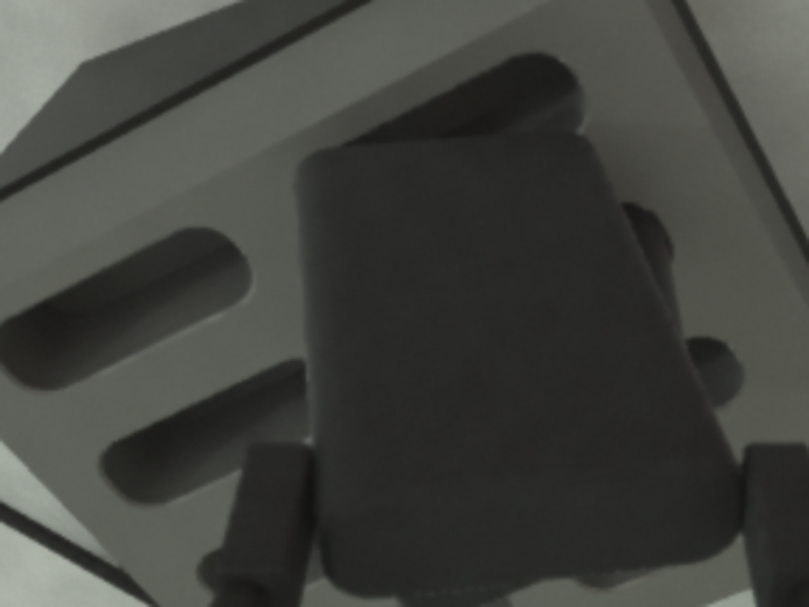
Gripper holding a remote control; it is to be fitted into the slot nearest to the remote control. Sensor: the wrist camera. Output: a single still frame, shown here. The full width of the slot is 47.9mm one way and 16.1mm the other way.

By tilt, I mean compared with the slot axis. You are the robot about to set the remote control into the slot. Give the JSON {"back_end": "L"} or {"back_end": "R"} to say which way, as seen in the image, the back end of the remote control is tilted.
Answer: {"back_end": "R"}

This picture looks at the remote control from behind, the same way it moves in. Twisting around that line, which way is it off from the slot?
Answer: Clockwise.

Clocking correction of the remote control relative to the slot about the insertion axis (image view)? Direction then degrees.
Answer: CCW 29 deg

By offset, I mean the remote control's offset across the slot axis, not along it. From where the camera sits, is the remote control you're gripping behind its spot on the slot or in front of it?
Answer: Behind

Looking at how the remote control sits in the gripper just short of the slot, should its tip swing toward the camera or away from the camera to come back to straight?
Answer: Its tip should swing 2° toward the camera.

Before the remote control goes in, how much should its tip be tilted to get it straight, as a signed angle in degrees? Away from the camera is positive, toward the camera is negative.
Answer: -2°
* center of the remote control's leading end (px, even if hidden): x=447, y=180
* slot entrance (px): x=441, y=152
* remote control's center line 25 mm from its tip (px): x=468, y=261
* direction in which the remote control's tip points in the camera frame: [-0.16, -0.54, 0.83]
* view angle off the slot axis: 28 degrees
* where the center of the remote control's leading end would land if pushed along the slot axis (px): x=447, y=165
